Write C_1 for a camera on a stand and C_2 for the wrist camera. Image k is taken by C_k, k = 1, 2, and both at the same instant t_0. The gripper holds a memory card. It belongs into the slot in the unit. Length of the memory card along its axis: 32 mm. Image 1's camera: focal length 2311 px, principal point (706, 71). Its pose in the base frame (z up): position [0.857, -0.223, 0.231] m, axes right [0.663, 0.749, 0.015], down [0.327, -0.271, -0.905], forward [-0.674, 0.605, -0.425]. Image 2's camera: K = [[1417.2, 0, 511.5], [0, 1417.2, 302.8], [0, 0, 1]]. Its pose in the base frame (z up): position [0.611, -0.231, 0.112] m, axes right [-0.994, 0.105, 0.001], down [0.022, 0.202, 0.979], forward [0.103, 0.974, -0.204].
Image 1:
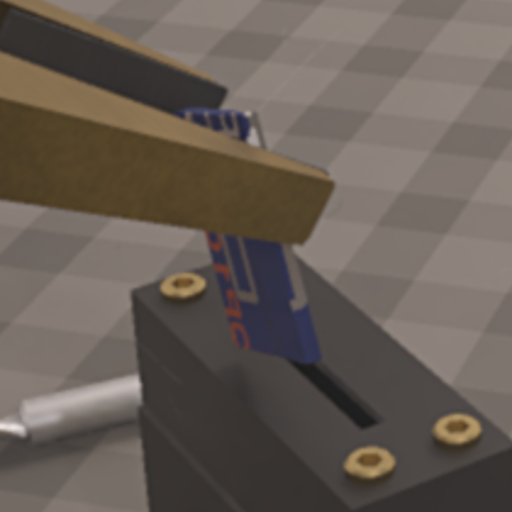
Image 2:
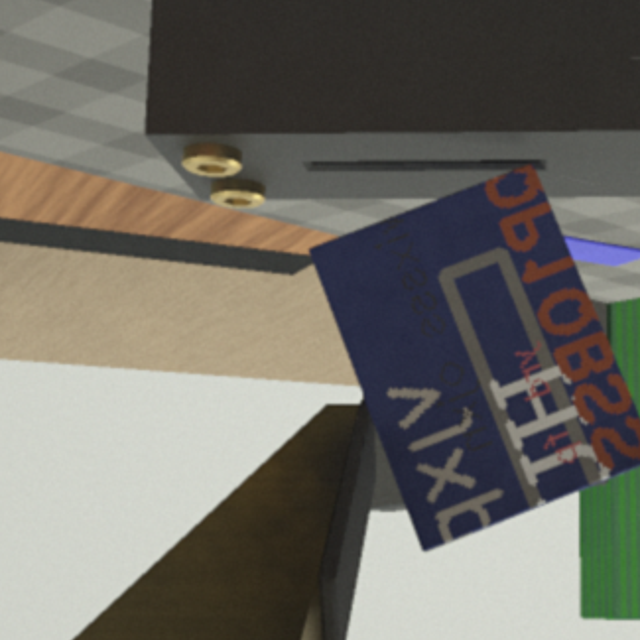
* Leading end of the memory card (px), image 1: (277, 353)
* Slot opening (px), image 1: (324, 380)
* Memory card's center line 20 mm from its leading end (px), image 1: (237, 202)
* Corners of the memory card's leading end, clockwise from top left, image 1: (235, 346), (249, 341), (322, 359), (307, 365)
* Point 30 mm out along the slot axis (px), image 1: (311, 176)
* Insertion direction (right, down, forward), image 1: [-0.01, 0.91, 0.42]
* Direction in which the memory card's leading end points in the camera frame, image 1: [0.23, 0.96, 0.14]
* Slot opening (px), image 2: (425, 165)
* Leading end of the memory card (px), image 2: (421, 208)
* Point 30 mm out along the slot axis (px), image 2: (421, 449)
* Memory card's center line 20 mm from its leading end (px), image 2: (494, 390)
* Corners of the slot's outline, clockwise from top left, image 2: (308, 163), (540, 161), (540, 168), (312, 170)
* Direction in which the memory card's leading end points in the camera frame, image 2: [-0.37, -0.90, 0.22]
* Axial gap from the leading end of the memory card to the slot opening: 6.4 mm
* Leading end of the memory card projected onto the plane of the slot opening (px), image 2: (422, 147)
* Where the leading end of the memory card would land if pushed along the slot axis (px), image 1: (280, 395)
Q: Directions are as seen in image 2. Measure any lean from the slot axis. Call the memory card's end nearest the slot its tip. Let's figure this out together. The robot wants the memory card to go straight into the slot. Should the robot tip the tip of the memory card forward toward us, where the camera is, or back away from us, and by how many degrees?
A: Forward toward us, 3 degrees.
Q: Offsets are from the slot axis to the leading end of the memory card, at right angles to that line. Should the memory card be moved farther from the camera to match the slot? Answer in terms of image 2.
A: Yes
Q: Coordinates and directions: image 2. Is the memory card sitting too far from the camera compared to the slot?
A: No
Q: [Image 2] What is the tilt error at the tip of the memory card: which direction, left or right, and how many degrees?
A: Left, 22°
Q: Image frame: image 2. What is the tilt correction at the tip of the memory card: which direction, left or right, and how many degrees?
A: Right, 22°
